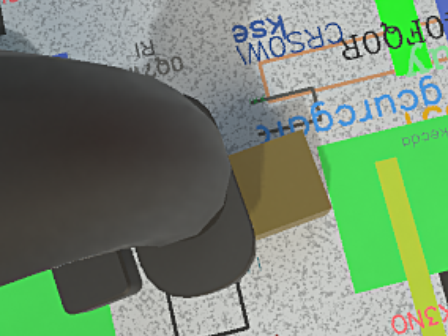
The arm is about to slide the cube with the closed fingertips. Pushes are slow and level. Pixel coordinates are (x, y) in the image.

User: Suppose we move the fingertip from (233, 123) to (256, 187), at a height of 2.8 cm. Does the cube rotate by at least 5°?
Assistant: Yes
